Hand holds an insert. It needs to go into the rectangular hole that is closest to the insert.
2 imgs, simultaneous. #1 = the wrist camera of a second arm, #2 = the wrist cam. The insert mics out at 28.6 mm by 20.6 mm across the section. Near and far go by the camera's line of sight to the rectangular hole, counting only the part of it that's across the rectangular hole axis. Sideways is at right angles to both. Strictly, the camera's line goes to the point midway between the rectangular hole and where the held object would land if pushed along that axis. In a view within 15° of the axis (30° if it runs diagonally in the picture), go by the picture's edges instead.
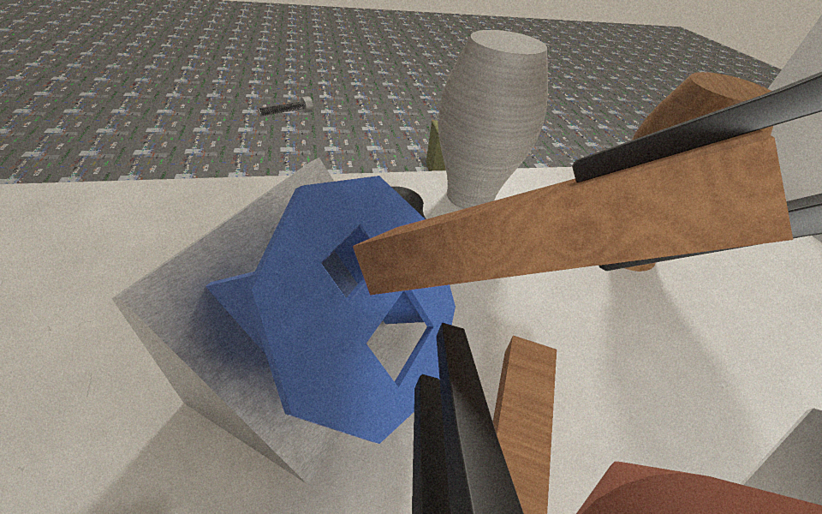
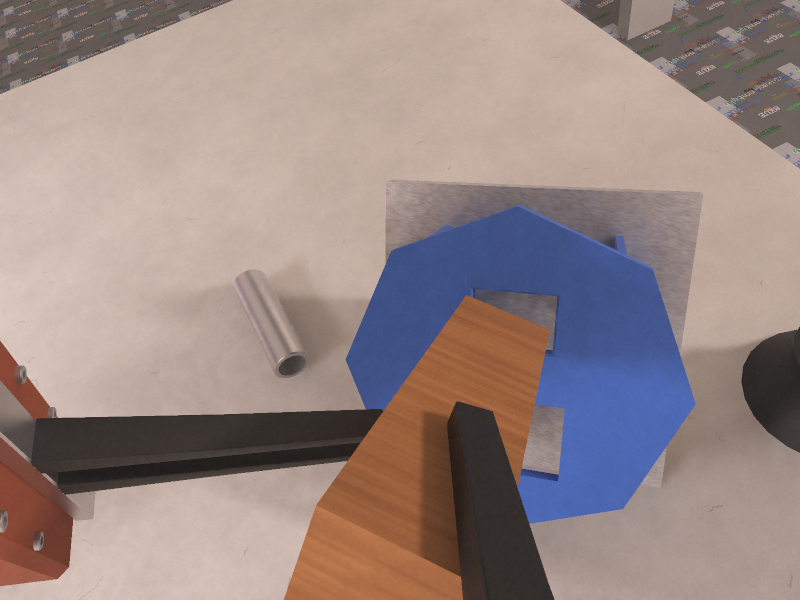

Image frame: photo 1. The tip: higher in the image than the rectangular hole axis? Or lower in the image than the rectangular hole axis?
Lower
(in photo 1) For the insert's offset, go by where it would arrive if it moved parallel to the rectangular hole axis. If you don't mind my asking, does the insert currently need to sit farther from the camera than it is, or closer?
farther
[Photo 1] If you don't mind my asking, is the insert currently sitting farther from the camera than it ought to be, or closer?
closer
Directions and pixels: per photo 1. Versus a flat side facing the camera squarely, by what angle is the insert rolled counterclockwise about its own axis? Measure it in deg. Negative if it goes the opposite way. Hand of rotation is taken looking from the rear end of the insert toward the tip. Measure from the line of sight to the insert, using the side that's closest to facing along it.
11
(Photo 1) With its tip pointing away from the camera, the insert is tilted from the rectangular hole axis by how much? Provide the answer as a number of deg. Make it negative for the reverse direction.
-1
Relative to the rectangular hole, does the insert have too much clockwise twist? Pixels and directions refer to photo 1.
Yes.
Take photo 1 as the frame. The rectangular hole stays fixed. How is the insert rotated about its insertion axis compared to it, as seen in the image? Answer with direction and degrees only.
clockwise 18 degrees
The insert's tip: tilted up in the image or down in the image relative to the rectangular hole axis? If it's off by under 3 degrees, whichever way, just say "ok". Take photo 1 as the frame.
ok
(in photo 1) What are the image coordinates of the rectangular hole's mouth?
[355, 262]
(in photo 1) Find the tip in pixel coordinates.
[384, 259]
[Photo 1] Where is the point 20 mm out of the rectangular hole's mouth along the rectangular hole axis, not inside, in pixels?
[386, 255]
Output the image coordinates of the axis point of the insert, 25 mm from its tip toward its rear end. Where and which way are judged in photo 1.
[431, 249]
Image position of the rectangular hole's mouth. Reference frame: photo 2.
[512, 322]
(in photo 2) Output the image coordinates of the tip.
[496, 339]
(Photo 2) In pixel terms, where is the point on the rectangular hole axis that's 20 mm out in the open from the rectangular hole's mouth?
[504, 340]
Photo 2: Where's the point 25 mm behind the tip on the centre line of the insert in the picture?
[483, 367]
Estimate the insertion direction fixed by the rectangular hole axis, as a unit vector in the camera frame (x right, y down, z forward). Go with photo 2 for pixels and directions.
[0.29, -0.27, 0.92]
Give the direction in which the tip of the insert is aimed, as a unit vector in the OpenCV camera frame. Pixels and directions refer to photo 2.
[0.28, -0.27, 0.92]
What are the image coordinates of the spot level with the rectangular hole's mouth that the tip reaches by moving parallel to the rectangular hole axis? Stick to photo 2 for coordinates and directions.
[504, 320]
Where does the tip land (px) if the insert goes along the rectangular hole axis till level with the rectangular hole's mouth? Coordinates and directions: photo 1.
[351, 265]
